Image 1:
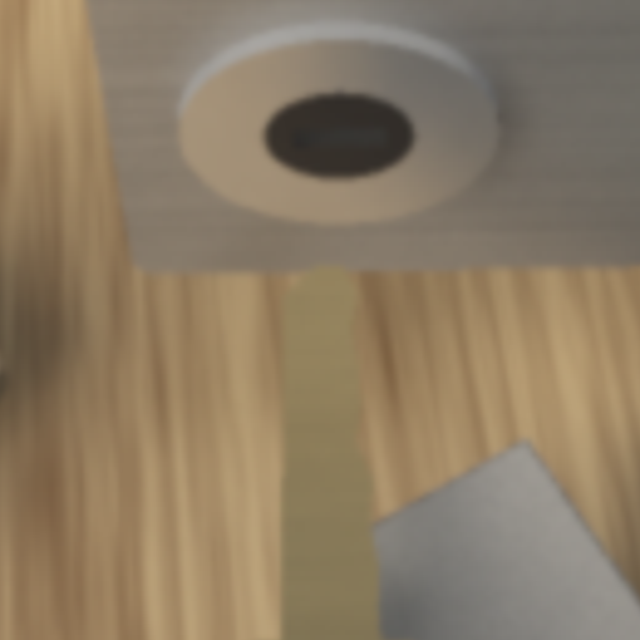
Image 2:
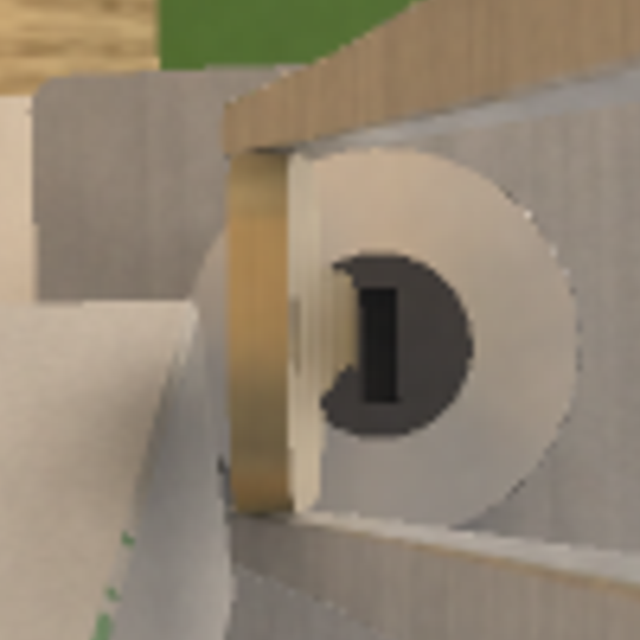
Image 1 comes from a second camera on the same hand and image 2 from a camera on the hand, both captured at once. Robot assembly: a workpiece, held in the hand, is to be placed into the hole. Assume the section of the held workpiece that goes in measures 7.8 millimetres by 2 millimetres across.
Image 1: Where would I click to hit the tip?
(329, 271)
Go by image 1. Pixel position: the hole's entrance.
(339, 137)
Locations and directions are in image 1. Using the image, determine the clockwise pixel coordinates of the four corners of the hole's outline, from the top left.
(292, 129), (385, 128), (385, 144), (292, 146)
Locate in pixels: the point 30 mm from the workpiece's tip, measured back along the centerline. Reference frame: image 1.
(331, 600)
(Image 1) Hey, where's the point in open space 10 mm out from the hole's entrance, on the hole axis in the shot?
(340, 231)
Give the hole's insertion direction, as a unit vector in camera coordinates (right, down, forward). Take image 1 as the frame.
[-0.01, -0.78, 0.63]
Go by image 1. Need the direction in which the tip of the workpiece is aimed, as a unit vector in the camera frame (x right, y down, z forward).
[-0.01, -0.75, 0.66]
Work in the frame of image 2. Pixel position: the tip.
(342, 333)
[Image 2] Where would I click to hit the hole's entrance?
(379, 345)
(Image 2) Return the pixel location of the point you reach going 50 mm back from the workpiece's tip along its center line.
(262, 333)
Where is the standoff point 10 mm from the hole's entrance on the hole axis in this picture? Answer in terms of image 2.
(363, 346)
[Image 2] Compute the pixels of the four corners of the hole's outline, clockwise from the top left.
(359, 288), (395, 287), (398, 402), (362, 403)
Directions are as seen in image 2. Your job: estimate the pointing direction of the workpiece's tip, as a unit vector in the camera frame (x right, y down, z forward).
[0.14, -0.02, 0.99]
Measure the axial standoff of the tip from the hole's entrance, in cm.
1.34 cm
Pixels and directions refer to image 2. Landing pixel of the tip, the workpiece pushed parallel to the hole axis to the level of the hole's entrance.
(363, 333)
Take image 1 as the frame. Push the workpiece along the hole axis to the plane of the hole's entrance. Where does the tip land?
(328, 144)
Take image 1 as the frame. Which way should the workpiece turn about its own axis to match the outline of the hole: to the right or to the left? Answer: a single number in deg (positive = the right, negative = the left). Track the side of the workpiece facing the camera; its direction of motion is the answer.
-1
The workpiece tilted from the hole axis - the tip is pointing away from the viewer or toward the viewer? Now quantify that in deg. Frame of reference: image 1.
Away, 2 deg
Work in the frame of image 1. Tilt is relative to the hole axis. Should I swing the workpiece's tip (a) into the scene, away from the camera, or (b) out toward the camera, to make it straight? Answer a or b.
b
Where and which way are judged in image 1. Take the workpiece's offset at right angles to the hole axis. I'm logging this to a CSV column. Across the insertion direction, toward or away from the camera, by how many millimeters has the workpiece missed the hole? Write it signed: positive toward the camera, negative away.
-1.1
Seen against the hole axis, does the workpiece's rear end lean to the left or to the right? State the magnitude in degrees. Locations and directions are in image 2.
Right, 2 deg
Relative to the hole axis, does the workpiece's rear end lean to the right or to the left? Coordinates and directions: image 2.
Right
